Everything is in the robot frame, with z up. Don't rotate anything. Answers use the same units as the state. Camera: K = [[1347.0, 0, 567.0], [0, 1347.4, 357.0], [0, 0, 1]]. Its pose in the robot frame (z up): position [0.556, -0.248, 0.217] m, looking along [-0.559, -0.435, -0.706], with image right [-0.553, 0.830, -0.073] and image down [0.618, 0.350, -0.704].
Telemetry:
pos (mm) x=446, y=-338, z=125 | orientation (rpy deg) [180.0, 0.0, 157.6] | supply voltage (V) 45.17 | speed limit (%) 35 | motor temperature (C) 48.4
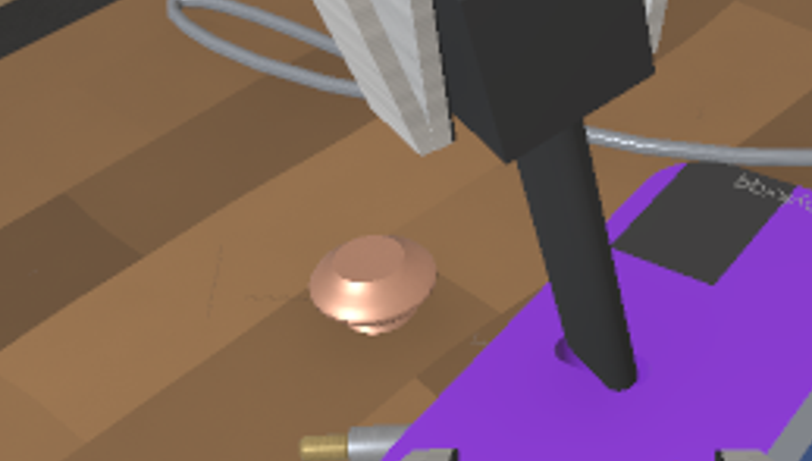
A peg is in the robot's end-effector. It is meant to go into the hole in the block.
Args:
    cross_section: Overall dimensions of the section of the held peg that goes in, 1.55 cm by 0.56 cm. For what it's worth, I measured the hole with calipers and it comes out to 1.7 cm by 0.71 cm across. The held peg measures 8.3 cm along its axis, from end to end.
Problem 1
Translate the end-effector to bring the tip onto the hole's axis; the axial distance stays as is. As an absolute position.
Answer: x=444, y=-339, z=125
